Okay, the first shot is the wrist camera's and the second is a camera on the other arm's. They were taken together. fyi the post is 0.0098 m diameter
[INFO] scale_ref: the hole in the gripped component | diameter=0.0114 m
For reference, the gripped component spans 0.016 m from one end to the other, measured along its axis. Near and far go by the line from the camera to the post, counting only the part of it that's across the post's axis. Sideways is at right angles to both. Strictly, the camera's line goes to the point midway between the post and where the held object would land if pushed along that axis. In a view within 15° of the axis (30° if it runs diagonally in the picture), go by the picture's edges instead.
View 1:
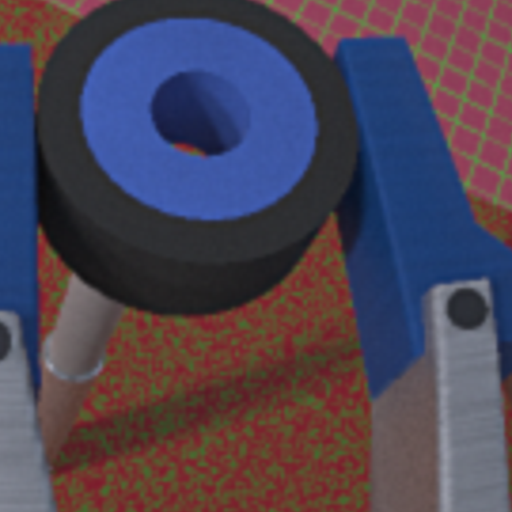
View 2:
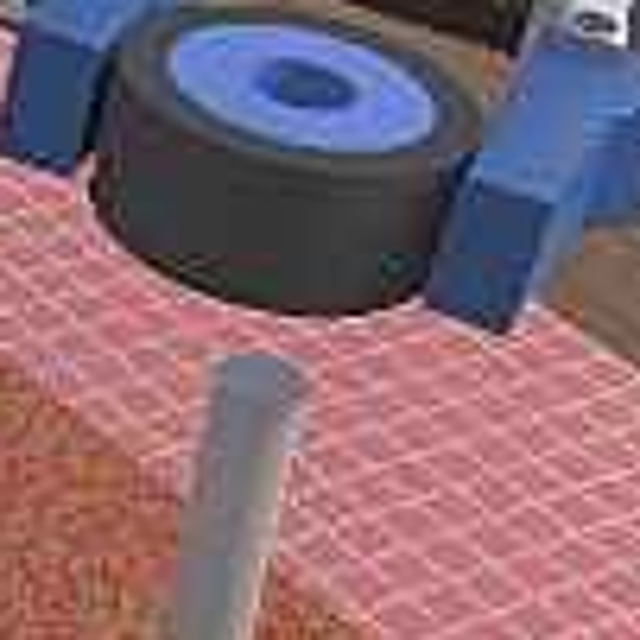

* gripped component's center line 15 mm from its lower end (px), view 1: (199, 118)
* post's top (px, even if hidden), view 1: (124, 225)
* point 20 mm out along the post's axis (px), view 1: (152, 150)
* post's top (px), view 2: (262, 377)
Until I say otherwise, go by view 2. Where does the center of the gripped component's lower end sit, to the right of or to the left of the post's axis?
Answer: left
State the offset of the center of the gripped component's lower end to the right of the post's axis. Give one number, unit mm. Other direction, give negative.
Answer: -3
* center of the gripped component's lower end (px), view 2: (263, 225)
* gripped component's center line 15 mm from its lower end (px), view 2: (298, 95)
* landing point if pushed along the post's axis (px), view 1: (151, 239)
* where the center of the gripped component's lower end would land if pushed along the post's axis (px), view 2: (235, 357)
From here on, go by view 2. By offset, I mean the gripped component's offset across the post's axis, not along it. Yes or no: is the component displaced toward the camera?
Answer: No
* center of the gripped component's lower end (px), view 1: (176, 182)
